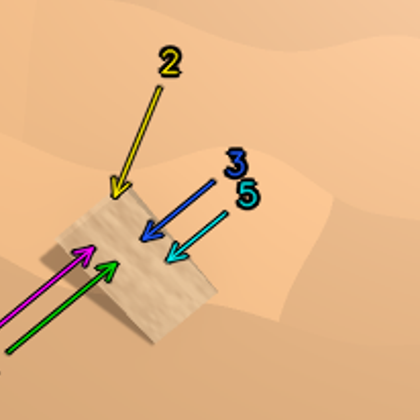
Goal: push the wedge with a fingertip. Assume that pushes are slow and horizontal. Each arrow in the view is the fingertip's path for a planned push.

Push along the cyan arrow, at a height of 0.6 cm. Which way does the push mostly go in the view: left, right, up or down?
left

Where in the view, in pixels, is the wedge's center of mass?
(128, 251)

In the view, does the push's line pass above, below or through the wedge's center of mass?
Below it

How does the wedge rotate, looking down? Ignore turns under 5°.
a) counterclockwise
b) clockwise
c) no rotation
b
